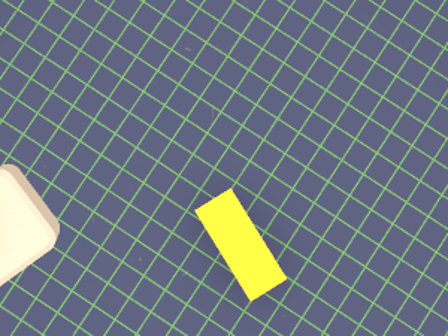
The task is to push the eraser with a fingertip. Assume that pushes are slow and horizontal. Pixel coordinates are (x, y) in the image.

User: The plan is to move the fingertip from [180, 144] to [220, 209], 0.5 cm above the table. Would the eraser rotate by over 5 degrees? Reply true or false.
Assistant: false
